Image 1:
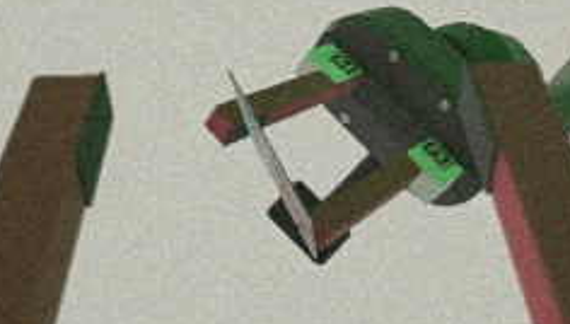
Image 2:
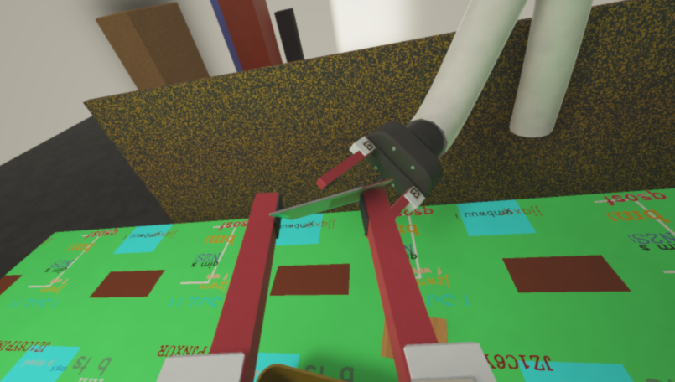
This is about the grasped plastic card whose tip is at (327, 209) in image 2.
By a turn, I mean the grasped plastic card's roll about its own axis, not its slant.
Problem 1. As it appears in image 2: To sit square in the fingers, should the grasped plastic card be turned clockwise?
Yes
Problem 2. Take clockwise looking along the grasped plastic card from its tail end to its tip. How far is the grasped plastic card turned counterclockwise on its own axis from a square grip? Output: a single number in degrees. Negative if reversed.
15
